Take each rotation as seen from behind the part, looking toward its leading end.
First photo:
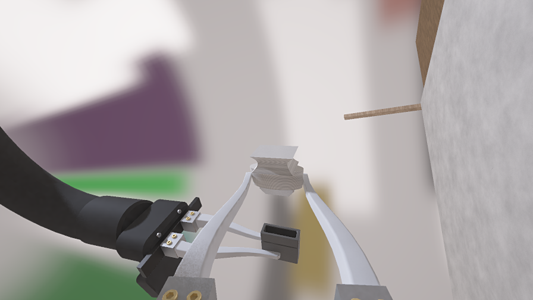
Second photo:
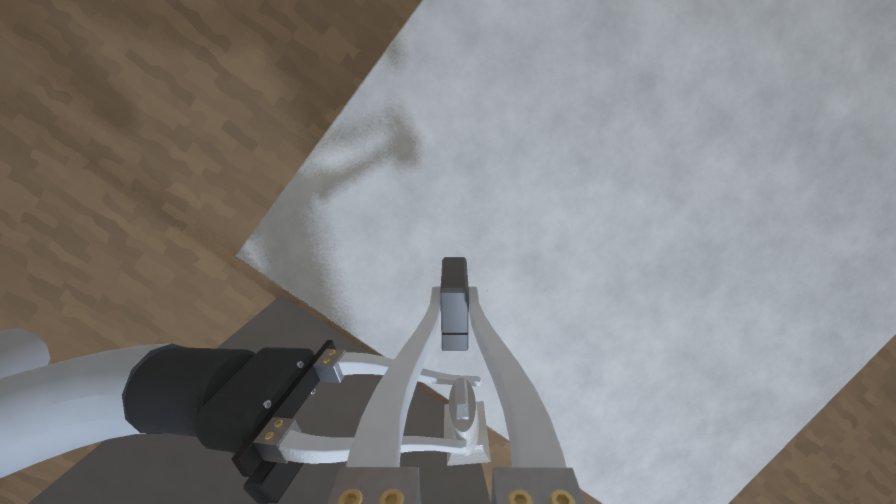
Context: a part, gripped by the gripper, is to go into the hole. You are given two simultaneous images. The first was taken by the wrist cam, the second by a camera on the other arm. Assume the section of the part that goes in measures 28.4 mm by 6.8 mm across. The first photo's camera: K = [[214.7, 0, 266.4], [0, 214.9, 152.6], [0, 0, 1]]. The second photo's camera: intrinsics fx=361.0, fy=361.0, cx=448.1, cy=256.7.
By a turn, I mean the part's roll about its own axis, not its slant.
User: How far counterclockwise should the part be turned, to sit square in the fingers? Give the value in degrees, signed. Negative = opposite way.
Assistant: 15

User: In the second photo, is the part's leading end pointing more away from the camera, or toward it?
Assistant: toward
